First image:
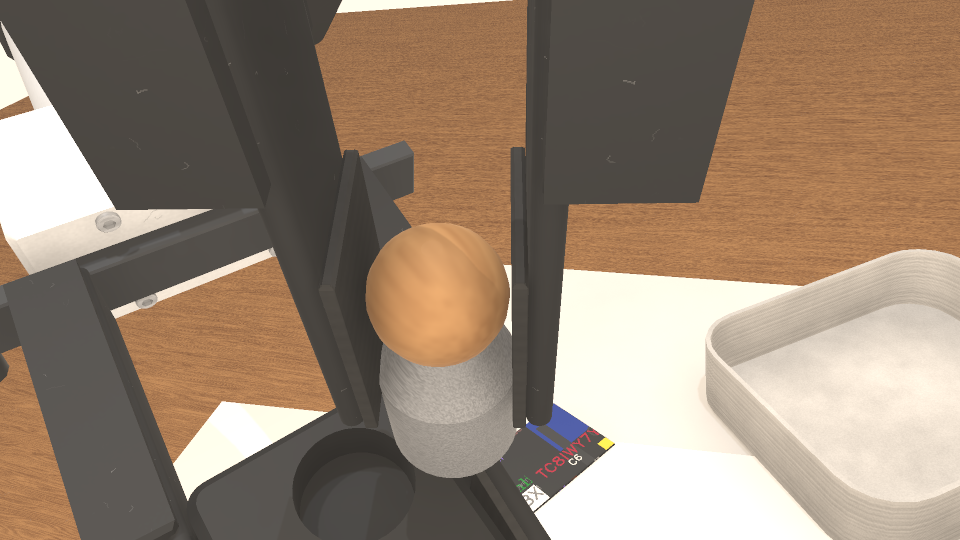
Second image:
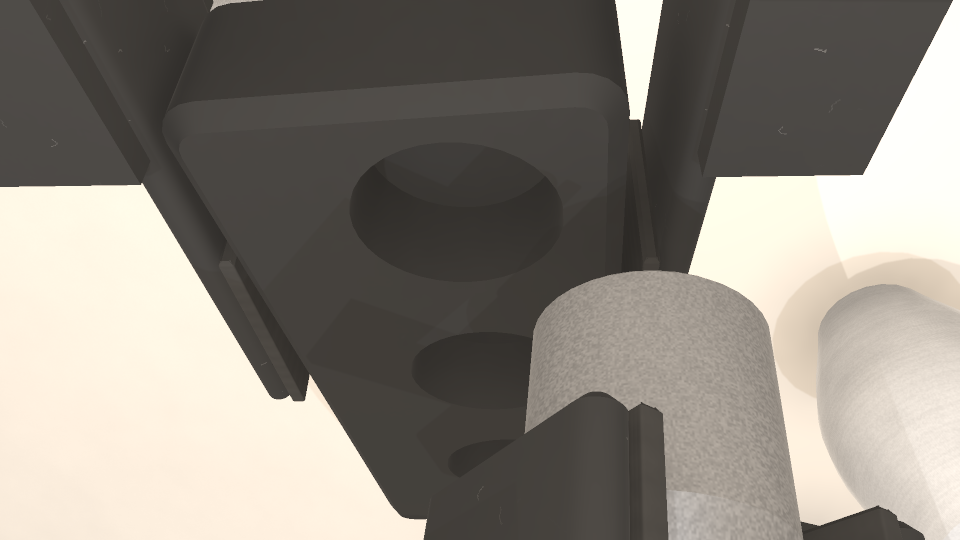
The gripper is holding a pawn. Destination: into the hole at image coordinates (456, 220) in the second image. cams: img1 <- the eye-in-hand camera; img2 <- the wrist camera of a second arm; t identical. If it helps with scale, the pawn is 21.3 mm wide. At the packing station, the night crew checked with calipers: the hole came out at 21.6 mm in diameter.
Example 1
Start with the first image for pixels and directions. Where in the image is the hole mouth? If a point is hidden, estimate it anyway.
[354, 484]

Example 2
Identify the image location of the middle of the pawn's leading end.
[455, 419]

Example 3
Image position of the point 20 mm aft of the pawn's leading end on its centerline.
[446, 357]

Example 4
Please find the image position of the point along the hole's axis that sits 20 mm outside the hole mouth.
[347, 435]

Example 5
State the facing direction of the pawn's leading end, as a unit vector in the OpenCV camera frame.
[0.04, 0.62, 0.79]

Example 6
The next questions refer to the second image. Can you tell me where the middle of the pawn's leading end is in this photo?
[648, 341]

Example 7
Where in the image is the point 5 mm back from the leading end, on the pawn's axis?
[649, 387]

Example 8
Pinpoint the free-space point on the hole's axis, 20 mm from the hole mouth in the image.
[445, 399]

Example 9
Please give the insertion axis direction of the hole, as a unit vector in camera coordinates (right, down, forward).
[0.03, -0.81, 0.59]

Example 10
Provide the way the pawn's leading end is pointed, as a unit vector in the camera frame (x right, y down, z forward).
[0.12, -0.76, 0.64]

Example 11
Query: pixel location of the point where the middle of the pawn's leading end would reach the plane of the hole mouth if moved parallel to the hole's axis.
[635, 237]

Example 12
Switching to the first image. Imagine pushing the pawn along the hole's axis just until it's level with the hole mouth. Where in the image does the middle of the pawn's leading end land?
[451, 449]

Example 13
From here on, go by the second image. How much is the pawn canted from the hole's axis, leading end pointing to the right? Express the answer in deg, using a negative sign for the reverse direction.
+5

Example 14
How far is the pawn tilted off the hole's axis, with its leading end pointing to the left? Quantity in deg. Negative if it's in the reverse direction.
-5

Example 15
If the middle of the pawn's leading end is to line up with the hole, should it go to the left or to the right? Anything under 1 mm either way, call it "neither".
left

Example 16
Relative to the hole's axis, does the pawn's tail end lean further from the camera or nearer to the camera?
nearer

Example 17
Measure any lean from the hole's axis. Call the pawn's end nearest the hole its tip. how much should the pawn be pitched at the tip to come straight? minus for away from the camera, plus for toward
+4°

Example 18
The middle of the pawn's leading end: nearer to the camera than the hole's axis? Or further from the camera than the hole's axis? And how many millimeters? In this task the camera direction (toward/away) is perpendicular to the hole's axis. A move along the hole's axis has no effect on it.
further, 3.7 mm

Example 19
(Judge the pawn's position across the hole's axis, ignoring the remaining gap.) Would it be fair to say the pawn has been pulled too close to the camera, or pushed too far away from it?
pushed

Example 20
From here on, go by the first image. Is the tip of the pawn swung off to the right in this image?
Yes.

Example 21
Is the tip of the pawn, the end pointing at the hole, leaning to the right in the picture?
Yes

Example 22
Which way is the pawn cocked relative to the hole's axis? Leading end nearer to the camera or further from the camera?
nearer
